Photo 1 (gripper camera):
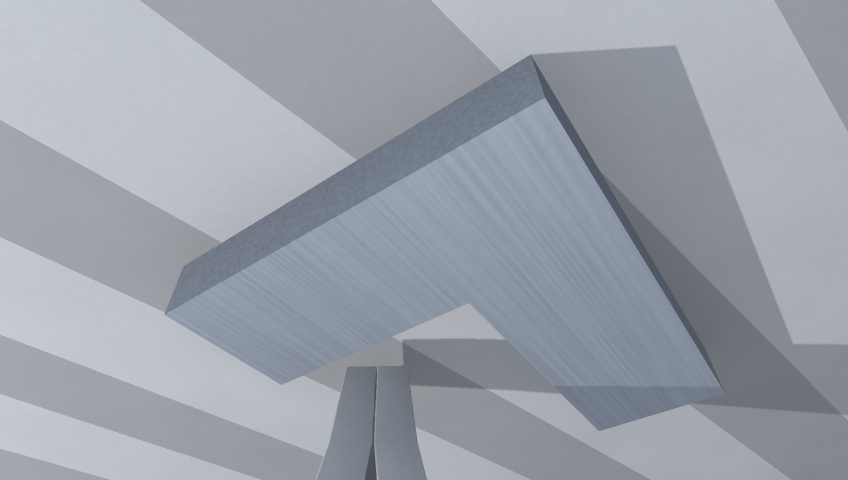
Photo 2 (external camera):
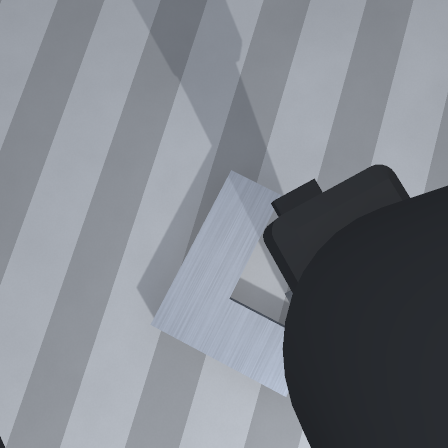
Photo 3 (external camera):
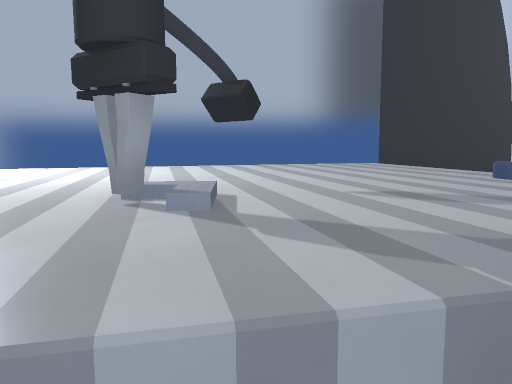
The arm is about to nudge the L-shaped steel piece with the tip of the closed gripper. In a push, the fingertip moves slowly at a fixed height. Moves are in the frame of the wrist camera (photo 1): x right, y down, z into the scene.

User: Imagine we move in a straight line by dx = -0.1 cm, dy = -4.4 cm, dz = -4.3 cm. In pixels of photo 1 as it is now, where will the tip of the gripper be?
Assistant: (347, 168)

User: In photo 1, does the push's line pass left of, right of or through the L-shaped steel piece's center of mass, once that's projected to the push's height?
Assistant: Left of it

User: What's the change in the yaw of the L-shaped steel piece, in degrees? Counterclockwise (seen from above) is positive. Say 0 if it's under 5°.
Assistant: -49

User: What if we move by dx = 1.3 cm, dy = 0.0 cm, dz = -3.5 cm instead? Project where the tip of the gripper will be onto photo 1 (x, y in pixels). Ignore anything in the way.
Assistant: (445, 446)

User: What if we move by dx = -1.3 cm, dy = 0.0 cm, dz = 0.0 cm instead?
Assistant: (323, 389)

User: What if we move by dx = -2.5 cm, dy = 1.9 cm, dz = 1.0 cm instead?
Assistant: (280, 457)
